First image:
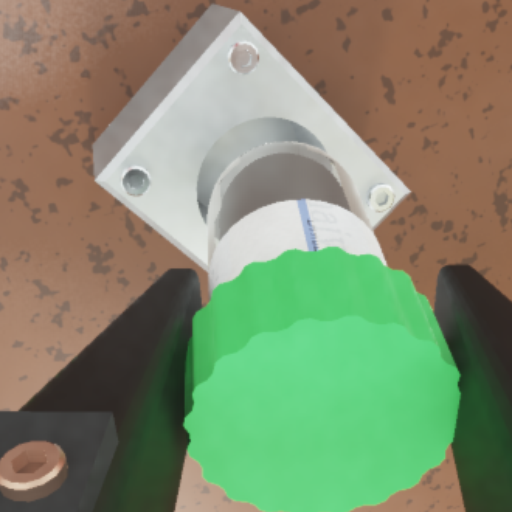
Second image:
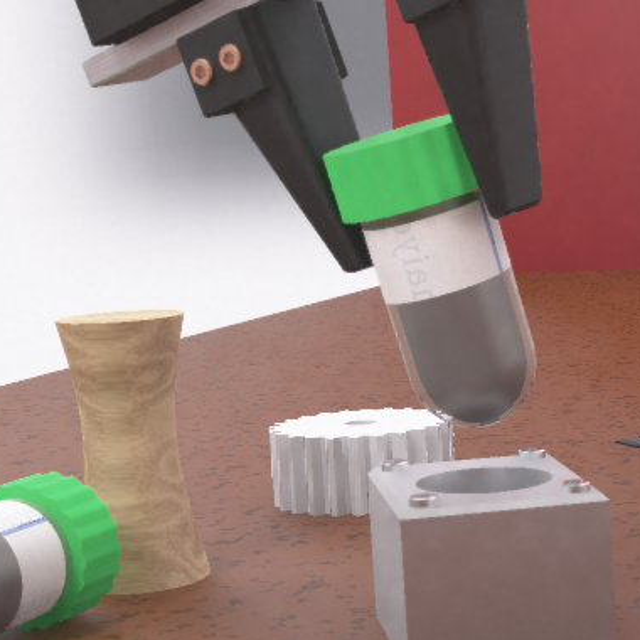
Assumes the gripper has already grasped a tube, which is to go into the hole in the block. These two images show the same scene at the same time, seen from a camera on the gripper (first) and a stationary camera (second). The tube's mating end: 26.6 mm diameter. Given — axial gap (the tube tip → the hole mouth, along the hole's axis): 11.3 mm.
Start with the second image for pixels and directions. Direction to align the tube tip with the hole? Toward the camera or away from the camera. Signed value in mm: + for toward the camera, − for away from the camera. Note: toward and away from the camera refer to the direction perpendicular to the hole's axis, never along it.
3.3
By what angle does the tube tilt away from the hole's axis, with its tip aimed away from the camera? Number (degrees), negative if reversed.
5
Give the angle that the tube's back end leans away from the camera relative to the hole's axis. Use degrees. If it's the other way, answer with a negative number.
-5
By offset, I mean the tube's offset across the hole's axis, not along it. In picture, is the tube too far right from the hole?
Yes
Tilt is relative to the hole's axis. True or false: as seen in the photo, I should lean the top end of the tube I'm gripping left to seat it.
False
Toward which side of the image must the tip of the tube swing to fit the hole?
Left
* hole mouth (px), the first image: (266, 189)
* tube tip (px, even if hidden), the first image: (277, 185)
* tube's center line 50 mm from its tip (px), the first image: (312, 361)
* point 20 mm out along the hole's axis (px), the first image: (291, 219)
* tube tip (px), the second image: (490, 422)
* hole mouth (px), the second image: (484, 479)
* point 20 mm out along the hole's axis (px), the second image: (478, 383)
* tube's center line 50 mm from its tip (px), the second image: (420, 190)
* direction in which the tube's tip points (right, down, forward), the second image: [0.28, 0.93, 0.23]
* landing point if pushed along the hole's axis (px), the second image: (493, 476)
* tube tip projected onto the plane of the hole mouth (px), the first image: (264, 170)
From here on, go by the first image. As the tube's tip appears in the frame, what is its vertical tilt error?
Tip tilted up
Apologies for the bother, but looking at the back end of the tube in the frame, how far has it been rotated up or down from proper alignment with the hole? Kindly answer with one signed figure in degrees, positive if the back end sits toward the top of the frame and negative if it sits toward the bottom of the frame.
-12°
